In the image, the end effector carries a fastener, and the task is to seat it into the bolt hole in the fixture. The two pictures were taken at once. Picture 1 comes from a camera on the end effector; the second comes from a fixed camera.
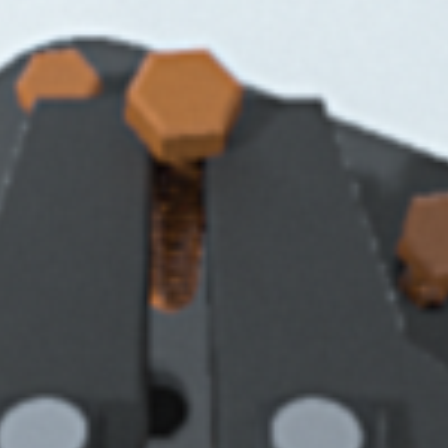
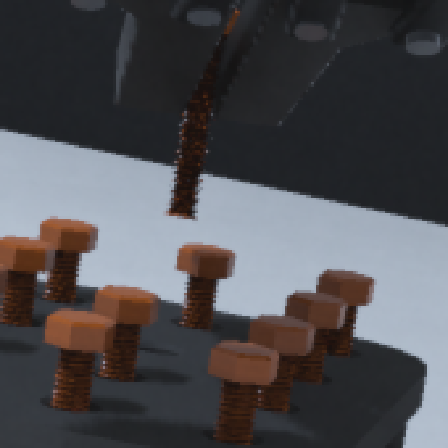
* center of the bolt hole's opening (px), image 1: (158, 401)
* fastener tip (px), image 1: (171, 286)
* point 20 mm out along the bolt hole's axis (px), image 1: (156, 330)
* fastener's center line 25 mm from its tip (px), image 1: (183, 123)
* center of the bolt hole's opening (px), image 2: (158, 348)
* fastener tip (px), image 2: (181, 217)
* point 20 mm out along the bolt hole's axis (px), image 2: (178, 209)
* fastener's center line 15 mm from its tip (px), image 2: (198, 111)
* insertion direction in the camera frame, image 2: [-0.15, 0.95, 0.27]
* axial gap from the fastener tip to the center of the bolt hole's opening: 18 mm
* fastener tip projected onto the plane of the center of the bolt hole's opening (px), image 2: (163, 342)
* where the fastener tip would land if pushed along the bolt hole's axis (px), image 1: (171, 354)
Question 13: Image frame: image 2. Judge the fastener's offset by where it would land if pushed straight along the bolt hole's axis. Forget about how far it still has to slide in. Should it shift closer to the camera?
Yes
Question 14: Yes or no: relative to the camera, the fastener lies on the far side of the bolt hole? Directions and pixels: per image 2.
Yes
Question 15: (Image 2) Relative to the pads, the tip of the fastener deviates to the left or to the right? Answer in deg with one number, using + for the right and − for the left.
-2
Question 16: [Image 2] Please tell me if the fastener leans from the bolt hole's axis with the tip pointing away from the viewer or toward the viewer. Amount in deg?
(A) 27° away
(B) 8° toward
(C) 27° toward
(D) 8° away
B
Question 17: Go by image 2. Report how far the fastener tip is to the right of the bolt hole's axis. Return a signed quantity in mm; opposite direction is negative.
1
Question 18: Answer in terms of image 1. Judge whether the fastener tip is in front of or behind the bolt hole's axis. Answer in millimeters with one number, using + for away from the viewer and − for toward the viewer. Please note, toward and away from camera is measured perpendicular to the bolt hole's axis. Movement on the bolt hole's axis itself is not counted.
4
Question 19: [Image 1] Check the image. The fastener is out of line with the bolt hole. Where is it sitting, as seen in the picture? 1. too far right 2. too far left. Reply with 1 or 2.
1
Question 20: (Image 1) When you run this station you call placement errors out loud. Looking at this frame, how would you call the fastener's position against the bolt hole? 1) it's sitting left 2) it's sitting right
2
